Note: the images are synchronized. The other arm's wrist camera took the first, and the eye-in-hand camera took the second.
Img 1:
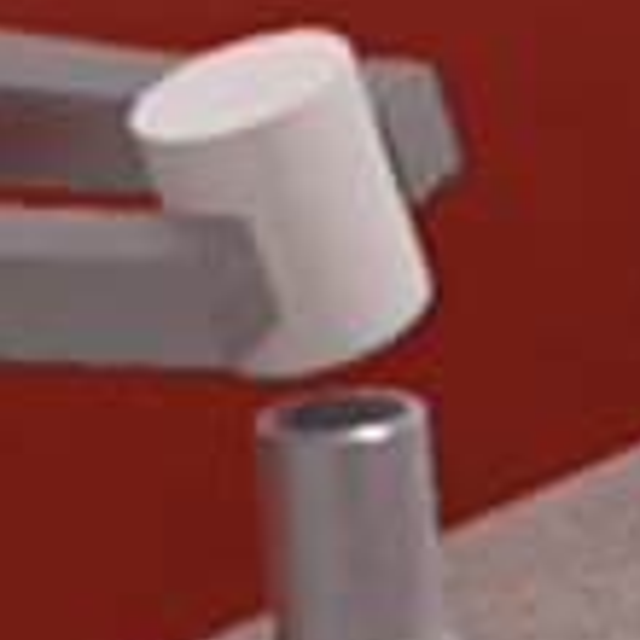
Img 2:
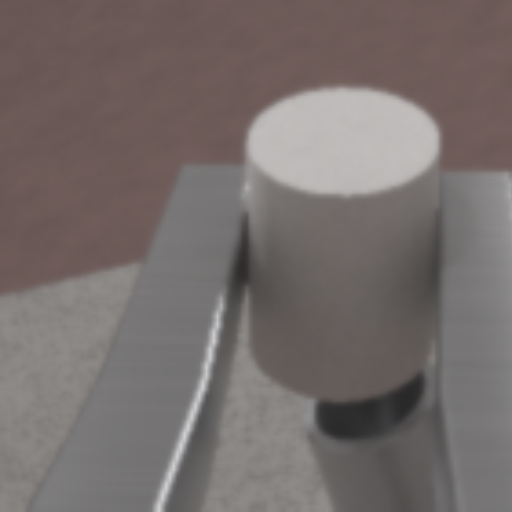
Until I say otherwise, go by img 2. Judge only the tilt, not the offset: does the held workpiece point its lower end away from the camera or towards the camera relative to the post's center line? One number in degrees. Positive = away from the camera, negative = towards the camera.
7
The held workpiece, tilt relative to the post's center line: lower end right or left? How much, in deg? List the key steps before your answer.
Lower end at (341, 337)
20 mm back along its center line: (343, 150)
If it were straight, that would be at (276, 154)
The difference has a component of 64.3 px right
At about 11.01 px/mm, that's 64.3 / 11.01 = 5.8 mm
Its top leans asin(5.8 / 20) = 17° that way, so its lower end points left
Answer: 17° left
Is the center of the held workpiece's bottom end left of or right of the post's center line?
left
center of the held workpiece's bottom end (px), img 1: (324, 319)
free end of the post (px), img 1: (338, 413)
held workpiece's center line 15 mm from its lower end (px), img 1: (265, 154)
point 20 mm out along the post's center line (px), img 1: (315, 168)
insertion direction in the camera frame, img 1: [0.09, 0.98, 0.18]
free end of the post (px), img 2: (369, 396)
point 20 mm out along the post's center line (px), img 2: (306, 218)
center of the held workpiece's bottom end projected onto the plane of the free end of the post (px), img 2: (365, 404)
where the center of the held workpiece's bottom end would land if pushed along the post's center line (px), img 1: (332, 410)
